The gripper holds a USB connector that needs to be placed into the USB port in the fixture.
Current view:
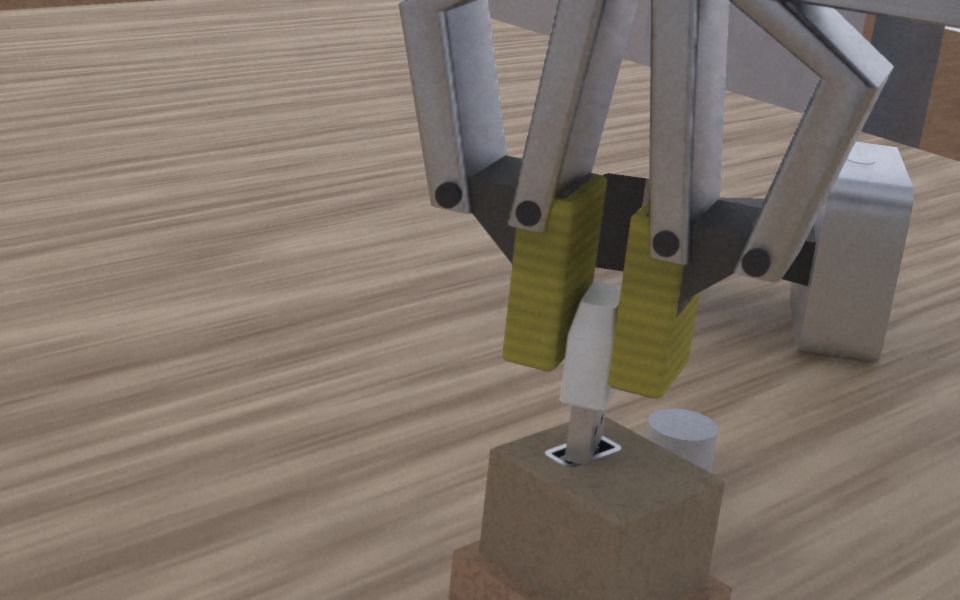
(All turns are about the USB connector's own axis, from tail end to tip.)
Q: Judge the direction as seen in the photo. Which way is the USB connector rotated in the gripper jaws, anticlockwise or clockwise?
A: Anticlockwise
